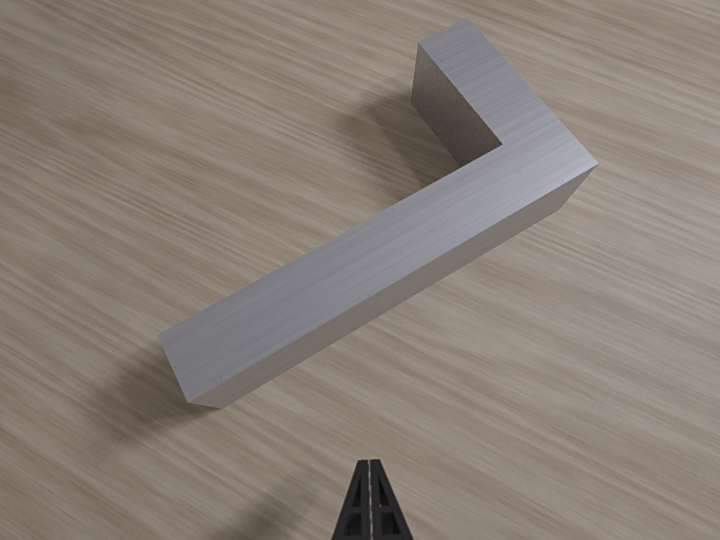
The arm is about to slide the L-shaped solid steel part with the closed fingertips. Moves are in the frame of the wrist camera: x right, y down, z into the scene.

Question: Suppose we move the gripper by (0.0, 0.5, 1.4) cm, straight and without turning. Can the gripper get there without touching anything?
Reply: Yes

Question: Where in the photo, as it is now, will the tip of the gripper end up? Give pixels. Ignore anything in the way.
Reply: (369, 468)

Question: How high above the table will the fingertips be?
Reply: 1.2 cm

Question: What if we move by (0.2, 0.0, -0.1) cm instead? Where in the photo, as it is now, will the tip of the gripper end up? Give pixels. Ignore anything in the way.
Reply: (376, 473)

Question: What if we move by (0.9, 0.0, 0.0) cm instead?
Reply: (401, 471)

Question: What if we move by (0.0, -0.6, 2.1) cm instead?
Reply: (368, 425)
